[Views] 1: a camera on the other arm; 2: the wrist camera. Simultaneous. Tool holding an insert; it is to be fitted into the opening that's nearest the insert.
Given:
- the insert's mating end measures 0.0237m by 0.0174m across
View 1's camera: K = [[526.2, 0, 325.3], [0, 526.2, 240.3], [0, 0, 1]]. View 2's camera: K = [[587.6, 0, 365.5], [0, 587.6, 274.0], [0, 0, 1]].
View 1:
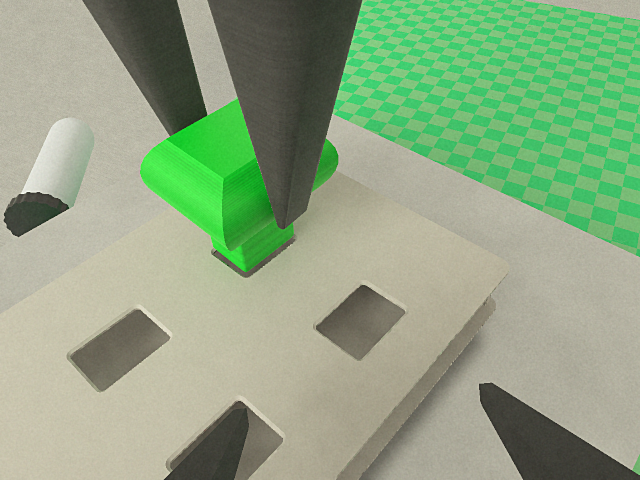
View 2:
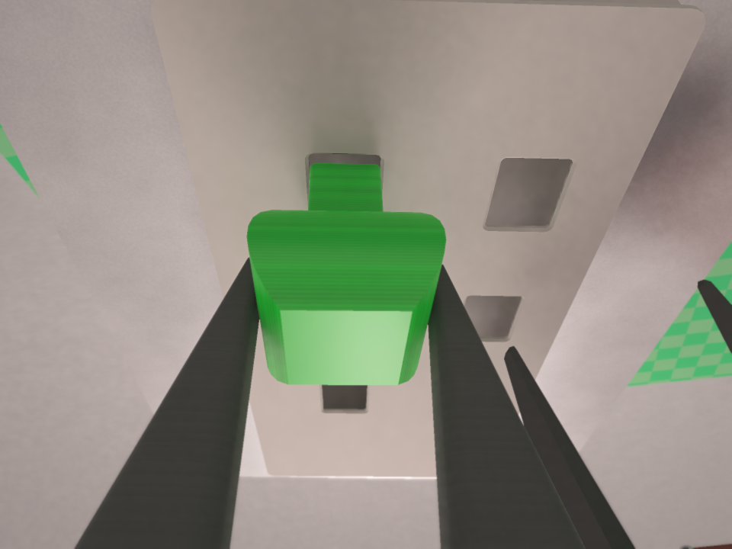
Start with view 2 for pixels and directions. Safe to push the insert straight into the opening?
Yes. It's lined up and straight, so slide it straight in.

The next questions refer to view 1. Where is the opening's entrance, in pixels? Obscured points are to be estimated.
[254, 244]

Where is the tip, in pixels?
[254, 242]

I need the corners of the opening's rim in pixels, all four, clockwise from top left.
[211, 251], [261, 215], [296, 238], [246, 277]

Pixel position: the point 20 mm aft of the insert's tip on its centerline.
[247, 201]

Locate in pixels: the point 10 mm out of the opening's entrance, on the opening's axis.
[251, 224]

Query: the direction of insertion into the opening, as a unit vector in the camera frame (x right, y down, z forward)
[0.01, 0.70, 0.72]

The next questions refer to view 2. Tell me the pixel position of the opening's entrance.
[344, 193]

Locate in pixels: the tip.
[344, 196]

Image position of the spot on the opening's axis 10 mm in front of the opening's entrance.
[343, 219]

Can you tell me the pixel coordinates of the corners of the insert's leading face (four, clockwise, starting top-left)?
[311, 162], [378, 164], [373, 226], [313, 225]

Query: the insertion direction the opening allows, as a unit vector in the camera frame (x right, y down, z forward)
[0.00, -0.76, 0.65]

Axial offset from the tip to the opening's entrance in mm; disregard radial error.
1.4 mm

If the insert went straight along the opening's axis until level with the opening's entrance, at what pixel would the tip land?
[344, 193]

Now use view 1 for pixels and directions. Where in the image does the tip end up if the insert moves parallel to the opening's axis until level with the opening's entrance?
[254, 244]

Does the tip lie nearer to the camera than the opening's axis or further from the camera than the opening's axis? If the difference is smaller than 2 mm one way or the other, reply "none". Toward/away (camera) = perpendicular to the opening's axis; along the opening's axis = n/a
none
